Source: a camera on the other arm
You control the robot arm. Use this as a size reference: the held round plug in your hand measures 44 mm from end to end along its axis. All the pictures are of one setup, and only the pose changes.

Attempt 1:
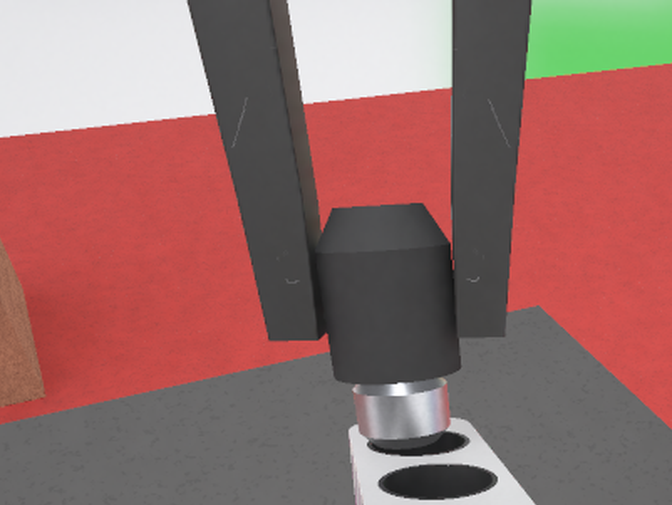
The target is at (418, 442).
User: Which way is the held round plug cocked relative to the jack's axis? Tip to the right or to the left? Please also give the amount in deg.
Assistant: 2.9° right
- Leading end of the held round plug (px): (406, 440)
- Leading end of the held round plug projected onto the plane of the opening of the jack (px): (406, 442)

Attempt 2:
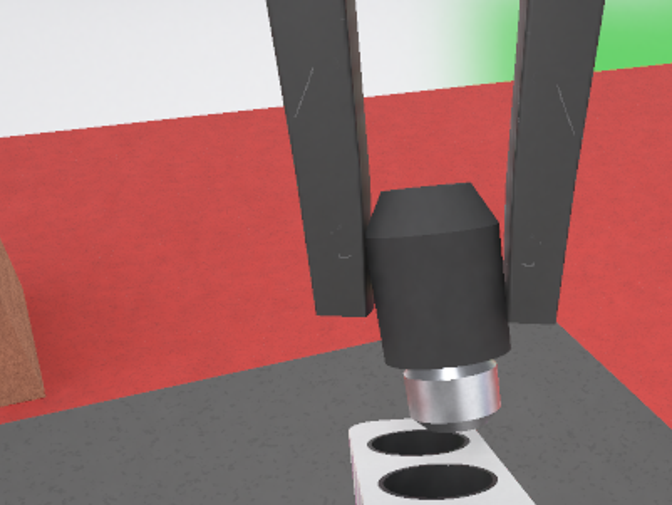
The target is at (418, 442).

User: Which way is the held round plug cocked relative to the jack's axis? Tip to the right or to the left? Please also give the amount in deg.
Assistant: 5.1° right
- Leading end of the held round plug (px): (457, 423)
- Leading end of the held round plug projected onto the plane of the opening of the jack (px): (458, 440)

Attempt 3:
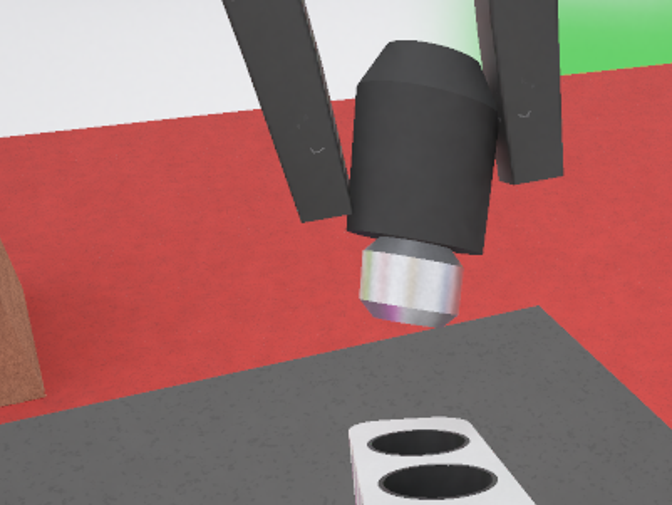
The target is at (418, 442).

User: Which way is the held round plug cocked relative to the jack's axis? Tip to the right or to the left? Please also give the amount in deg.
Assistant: 9.8° left
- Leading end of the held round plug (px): (407, 322)
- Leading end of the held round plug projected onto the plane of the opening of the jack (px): (416, 445)

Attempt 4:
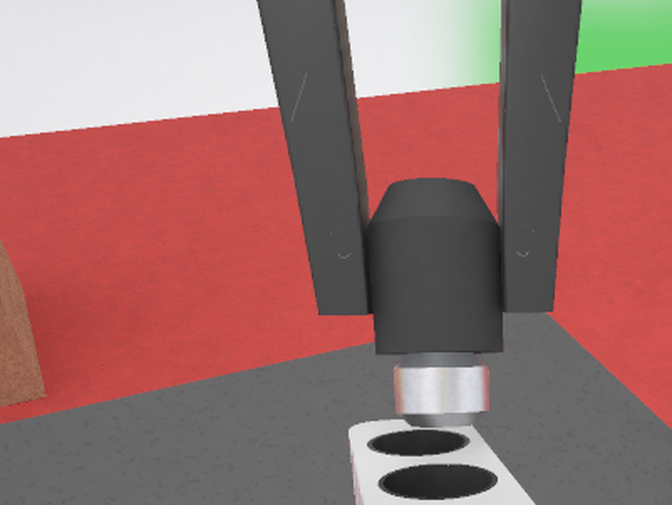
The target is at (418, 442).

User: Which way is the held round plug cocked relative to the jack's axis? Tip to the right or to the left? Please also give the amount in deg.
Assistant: 0.3° left
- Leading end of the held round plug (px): (443, 425)
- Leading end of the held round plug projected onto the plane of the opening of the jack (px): (444, 444)

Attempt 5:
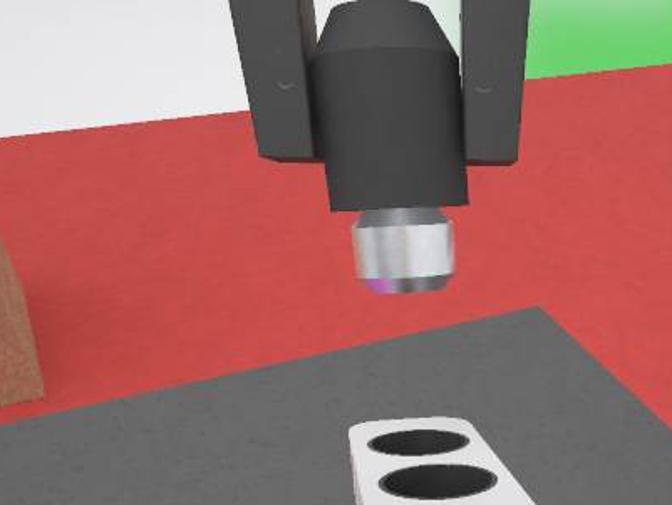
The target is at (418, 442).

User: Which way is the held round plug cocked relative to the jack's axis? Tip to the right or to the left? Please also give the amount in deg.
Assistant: 2.3° right
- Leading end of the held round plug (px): (408, 290)
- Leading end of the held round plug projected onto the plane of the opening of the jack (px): (418, 442)

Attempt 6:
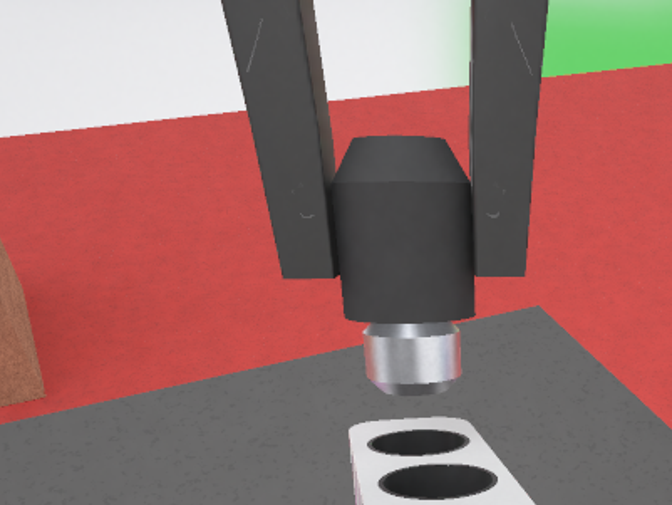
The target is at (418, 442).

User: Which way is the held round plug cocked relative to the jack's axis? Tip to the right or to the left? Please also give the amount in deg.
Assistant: 0.0°
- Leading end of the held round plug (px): (415, 389)
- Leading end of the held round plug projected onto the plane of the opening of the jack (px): (418, 442)

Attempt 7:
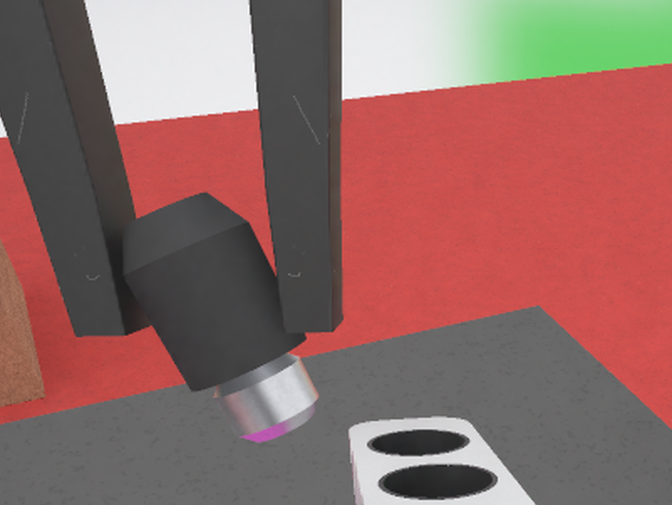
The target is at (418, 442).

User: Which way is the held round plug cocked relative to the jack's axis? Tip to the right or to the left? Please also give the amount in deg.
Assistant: 20.9° right
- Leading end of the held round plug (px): (284, 427)
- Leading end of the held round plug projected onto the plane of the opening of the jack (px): (286, 439)

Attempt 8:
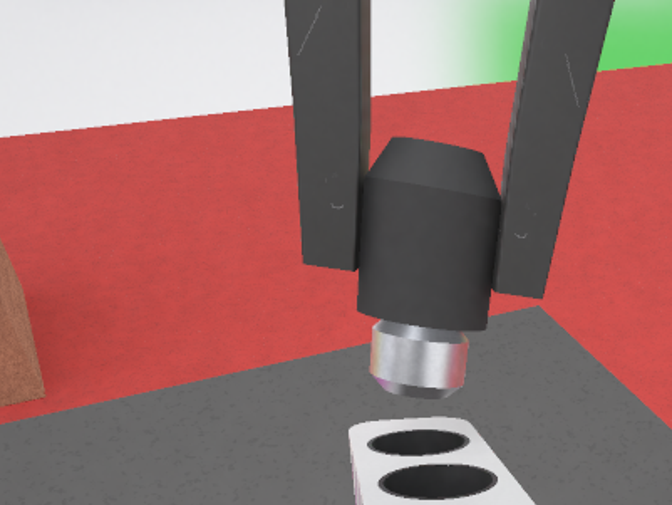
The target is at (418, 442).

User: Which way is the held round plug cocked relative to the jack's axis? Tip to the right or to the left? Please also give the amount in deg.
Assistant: 9.0° left
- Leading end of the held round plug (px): (415, 391)
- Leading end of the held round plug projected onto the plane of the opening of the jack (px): (419, 442)
